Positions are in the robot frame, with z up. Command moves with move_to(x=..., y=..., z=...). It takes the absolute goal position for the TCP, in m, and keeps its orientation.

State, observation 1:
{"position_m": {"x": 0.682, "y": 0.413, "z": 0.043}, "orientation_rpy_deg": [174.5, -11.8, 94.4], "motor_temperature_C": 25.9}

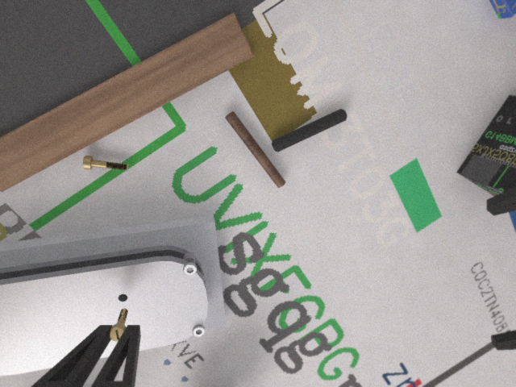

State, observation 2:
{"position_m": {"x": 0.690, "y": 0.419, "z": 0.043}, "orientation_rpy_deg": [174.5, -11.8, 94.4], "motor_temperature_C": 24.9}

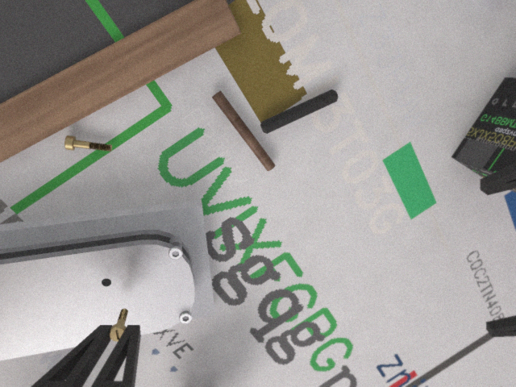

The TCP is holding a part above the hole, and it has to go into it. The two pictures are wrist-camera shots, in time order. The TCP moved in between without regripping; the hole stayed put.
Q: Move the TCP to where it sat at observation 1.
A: move_to(x=0.682, y=0.413, z=0.043)
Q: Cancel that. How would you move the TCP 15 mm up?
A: move_to(x=0.690, y=0.419, z=0.058)
